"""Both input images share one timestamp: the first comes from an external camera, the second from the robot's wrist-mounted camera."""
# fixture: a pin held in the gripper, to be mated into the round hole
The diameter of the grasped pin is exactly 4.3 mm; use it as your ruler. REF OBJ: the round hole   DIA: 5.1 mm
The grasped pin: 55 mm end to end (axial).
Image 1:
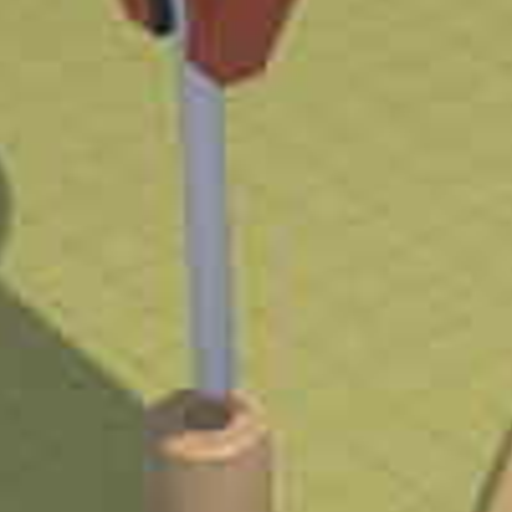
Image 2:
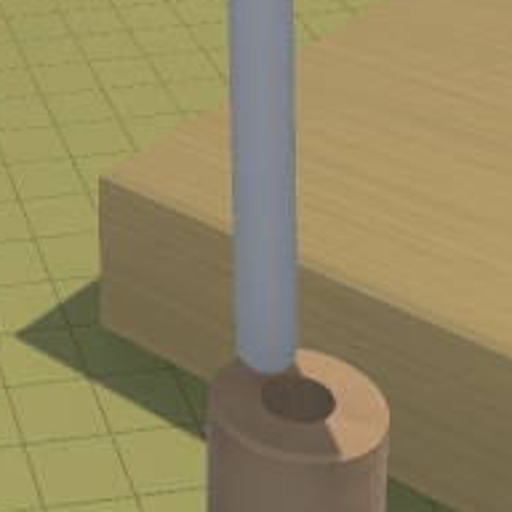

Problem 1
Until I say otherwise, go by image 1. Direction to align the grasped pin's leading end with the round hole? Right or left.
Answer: Left
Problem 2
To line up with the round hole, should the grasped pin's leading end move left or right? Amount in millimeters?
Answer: Left, 1.1 mm
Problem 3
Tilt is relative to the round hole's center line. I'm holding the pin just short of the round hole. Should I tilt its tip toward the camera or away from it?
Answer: Away from the camera.
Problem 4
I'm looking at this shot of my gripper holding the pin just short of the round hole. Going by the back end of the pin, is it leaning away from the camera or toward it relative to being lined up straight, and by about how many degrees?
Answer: Away from the camera, 2°
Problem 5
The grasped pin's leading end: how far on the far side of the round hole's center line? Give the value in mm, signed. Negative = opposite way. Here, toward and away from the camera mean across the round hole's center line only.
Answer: 2.4
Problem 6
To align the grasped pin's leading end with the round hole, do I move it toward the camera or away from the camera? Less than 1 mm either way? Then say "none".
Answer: Toward
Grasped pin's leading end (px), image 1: (216,394)
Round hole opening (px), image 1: (206,417)
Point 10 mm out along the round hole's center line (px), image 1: (202,331)
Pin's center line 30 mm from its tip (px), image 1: (201,123)
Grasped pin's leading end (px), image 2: (267,367)
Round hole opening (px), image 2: (297,398)
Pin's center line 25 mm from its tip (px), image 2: (261,41)
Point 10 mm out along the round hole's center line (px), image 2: (301,272)
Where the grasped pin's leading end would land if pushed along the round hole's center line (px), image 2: (267,380)
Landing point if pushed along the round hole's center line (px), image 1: (216,403)
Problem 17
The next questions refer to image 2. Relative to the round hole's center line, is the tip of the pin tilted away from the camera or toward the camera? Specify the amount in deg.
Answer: 0°
